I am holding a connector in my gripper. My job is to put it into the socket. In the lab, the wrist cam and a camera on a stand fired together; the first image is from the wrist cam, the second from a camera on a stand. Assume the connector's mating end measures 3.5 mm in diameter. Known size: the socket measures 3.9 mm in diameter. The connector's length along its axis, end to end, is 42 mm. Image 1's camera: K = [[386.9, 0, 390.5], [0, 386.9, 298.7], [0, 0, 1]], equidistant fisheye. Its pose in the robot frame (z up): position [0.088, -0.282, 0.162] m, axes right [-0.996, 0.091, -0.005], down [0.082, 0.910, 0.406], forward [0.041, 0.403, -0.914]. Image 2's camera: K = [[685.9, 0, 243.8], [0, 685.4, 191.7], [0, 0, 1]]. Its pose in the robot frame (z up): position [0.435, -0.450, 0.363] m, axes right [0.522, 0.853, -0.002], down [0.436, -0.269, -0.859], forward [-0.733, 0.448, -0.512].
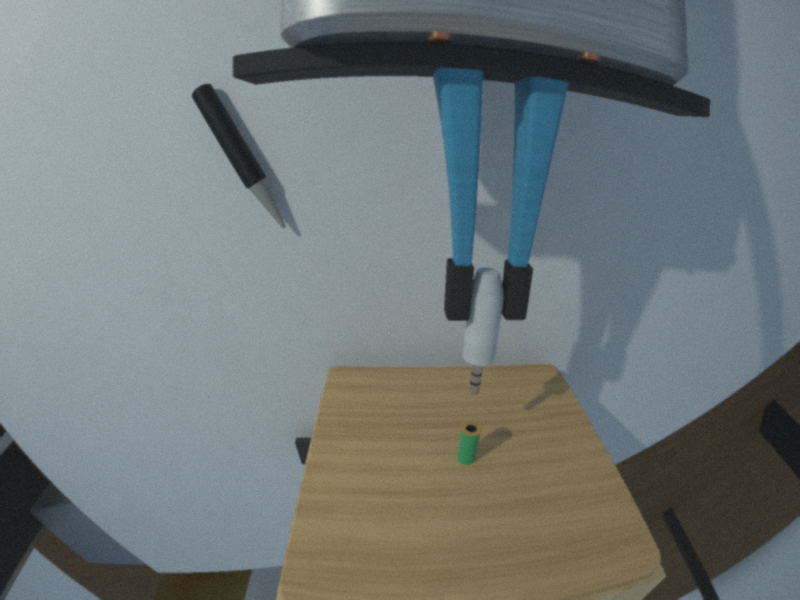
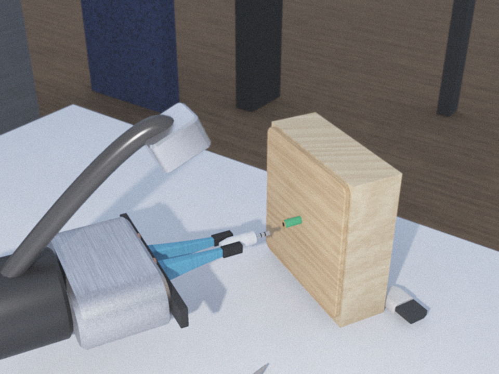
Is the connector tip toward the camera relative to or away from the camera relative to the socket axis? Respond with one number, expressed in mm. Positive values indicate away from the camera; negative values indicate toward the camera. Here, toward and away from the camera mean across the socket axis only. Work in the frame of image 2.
2.7

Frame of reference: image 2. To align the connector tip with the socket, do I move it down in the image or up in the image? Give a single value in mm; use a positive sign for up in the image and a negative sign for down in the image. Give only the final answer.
3.3

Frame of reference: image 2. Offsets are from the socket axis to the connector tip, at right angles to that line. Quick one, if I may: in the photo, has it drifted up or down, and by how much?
Down, 3.3 mm
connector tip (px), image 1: (473, 392)
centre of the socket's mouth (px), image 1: (471, 428)
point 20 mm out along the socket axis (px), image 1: (478, 380)
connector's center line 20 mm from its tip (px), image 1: (481, 340)
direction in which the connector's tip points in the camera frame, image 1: [0.00, 0.91, 0.41]
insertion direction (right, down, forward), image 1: [0.00, 0.91, 0.41]
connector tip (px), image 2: (269, 232)
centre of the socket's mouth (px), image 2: (283, 224)
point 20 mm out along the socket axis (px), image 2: (260, 230)
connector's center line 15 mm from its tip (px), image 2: (252, 237)
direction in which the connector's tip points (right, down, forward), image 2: [0.90, -0.23, 0.38]
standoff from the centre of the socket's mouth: 12.0 mm
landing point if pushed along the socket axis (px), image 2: (283, 228)
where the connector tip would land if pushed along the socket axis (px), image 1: (469, 420)
